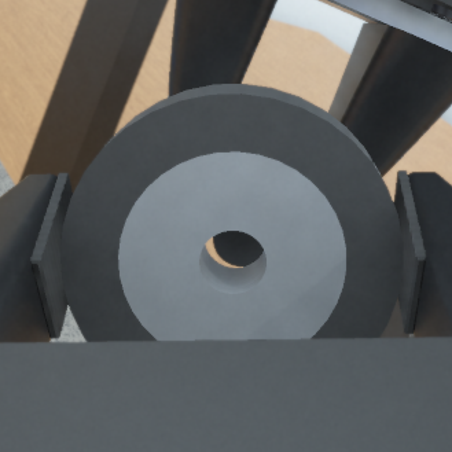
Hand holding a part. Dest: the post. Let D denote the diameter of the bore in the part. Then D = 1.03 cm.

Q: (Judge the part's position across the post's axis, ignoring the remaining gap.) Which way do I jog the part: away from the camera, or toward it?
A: away
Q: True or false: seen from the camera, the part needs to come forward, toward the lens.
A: False
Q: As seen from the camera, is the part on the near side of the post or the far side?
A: near
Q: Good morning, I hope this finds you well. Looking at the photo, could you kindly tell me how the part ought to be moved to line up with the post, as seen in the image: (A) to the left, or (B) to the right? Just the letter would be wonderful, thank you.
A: B
